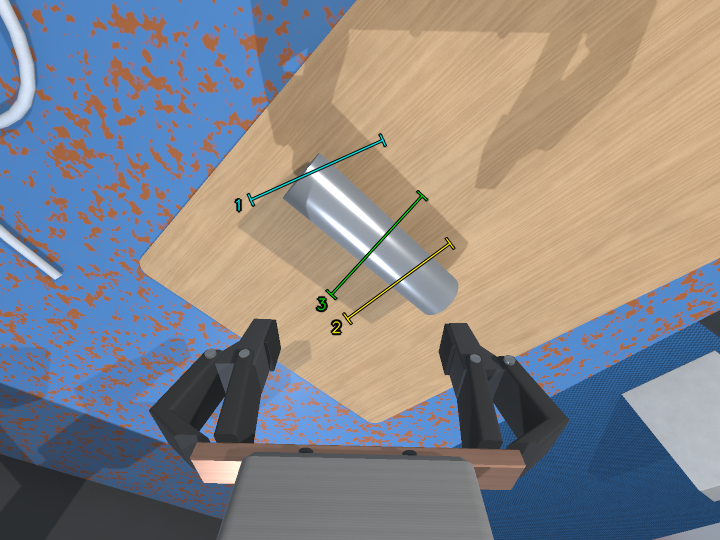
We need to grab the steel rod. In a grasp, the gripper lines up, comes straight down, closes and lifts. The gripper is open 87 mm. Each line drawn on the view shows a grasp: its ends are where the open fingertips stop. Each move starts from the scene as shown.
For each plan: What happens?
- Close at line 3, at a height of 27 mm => It slips out of the fingers as they lift.
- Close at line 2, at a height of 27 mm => It slips out as the fingers close.
